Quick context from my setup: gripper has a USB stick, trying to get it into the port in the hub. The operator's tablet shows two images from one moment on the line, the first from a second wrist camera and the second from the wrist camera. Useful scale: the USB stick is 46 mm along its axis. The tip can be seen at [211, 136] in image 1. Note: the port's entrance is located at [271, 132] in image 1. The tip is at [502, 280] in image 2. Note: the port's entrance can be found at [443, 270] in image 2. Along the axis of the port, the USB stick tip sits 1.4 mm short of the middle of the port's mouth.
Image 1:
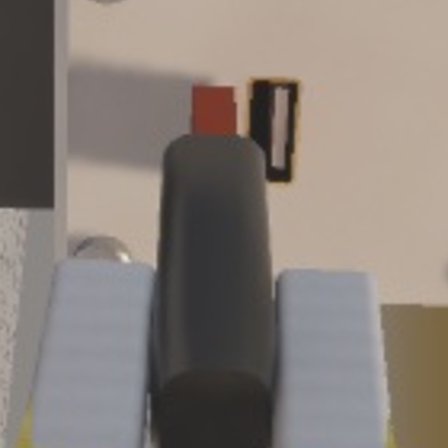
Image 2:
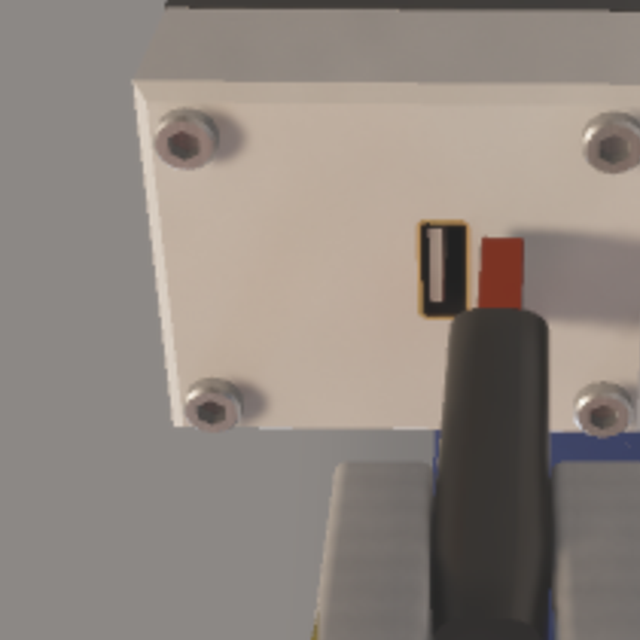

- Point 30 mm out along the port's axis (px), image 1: [278, 317]
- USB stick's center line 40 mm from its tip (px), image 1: [212, 388]
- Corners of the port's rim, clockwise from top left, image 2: [419, 222], [466, 223], [466, 316], [422, 315]
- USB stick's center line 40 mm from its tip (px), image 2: [490, 606]
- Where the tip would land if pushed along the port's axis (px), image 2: [502, 271]
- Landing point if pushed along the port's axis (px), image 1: [212, 128]

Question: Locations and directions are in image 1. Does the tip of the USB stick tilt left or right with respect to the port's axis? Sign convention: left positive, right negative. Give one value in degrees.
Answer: 1

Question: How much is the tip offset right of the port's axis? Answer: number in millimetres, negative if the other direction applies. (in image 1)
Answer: -6

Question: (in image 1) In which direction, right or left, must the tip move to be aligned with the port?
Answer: Right

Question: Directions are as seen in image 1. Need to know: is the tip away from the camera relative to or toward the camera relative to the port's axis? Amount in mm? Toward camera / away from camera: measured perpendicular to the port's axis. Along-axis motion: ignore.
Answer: 0 mm

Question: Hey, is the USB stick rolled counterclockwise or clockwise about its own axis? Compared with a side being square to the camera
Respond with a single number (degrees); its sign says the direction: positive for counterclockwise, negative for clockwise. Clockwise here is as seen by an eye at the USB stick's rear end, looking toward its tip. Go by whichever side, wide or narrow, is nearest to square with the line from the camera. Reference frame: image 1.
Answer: -2

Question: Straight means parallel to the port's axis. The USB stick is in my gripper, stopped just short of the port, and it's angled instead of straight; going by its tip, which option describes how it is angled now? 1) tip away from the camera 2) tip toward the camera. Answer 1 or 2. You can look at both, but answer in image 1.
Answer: 1

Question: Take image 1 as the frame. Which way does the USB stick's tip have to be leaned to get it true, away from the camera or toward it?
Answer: Toward

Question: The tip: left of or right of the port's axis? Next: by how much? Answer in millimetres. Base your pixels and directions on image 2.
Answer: Right, 6 mm
